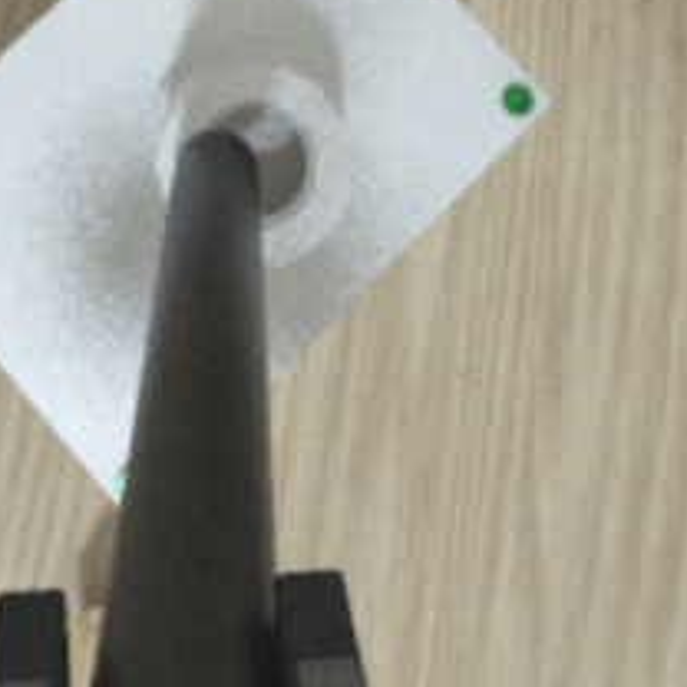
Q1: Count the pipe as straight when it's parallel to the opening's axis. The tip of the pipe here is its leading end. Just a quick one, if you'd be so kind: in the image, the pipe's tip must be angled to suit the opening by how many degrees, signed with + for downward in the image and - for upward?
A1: +7.3°
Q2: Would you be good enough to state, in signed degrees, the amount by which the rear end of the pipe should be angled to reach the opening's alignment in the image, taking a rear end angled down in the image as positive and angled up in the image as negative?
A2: -7.3°
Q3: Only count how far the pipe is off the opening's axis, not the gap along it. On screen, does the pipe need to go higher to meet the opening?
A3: Yes
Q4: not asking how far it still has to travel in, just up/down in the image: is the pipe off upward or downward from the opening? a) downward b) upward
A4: a
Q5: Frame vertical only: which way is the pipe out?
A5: Toward the bottom
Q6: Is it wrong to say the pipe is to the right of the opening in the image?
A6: Yes
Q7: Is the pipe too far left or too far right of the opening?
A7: left
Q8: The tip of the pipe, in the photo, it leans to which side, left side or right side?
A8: right
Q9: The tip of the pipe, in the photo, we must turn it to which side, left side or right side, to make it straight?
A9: left
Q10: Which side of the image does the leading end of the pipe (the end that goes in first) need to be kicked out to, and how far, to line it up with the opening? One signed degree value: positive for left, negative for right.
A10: 3.1°
